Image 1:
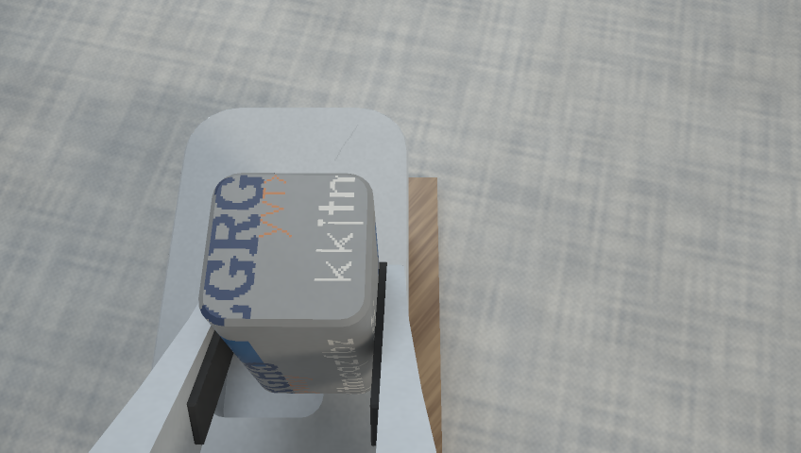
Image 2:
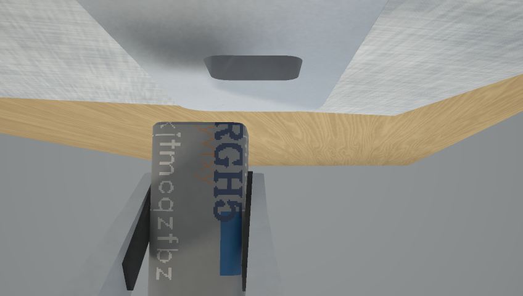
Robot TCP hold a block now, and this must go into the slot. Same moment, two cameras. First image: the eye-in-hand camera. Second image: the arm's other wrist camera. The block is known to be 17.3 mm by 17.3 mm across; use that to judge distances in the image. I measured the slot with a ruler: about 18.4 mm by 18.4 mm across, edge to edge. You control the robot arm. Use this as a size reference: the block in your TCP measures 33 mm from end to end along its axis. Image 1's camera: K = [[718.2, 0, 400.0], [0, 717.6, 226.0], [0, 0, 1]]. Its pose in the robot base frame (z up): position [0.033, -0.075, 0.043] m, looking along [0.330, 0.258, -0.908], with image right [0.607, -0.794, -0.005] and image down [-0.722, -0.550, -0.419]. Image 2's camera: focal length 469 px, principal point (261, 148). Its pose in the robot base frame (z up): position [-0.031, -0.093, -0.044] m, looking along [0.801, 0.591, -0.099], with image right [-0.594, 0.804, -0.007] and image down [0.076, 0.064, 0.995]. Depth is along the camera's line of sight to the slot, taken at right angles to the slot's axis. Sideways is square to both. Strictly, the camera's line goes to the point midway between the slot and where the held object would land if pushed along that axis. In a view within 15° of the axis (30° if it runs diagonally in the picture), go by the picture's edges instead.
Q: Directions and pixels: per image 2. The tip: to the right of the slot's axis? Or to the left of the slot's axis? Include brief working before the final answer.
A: Tip at (203, 128), slot at (253, 69)
Gap along the axis ≈ 11.8 mm
Pushed straight in, it lands at (204, 69)
Its miss has a component of 49.0 px to the left
Scale that way ≈ 5.04 px/mm
Offset = 49.0 / 5.04 = 9.7 mm
Answer: left

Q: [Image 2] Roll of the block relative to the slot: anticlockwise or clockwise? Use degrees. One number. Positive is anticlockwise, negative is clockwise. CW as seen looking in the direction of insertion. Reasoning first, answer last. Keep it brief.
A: Across its tip, its midline runs from (163, 127) to (244, 128)
Matched to the slot, that would run from (163, 128) to (244, 128)
So it's rolled about 0°
Answer: 0

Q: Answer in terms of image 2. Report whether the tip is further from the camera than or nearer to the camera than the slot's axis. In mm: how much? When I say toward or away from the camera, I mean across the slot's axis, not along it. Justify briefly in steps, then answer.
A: Image 2: tip at (203, 128), slot at (253, 69)
Image 1: tip at (321, 334), slot at (267, 358)
Let g be the gap along the axis, d the offset away from image 2's camera, and s the offset to the right in image 2
s ≈ -9.7 mm
In image 2 it looks 11.6 mm out along the axis: 0.96 g + 0.26 d + 0.01 s = 11.6
In image 1 it looks 8.1 mm across the axis (right is positive): 0.67 d - 0.74 s = 8.1
Solving: g = 11.8 mm, d = 1.4 mm
Answer: further, 1.4 mm

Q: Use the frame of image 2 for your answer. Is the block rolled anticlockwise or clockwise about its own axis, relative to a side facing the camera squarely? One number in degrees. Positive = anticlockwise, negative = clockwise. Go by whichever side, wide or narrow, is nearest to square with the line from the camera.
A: 8
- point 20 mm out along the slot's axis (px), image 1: (241, 320)
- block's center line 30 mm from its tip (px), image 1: (291, 254)
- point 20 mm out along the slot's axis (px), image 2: (253, 170)
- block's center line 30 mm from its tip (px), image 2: (200, 284)
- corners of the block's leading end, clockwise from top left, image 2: (153, 121), (242, 122), (246, 133), (171, 133)
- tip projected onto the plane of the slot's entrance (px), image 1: (329, 355)

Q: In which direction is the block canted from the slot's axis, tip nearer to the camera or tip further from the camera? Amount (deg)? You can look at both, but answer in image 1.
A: 0°
